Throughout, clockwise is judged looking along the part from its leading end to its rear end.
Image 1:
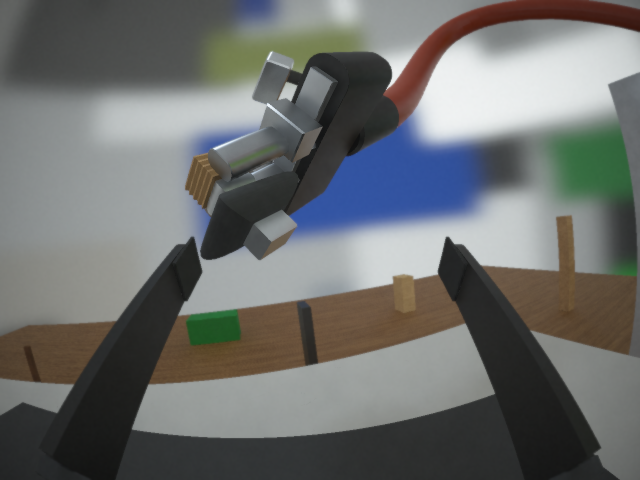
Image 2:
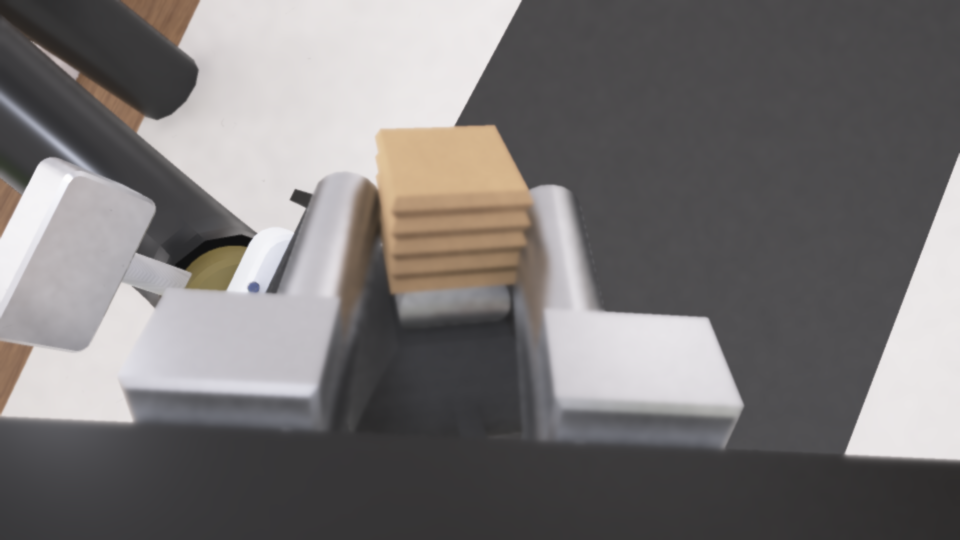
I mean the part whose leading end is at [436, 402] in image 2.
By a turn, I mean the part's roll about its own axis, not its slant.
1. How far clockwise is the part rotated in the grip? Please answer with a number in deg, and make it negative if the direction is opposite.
+12.3
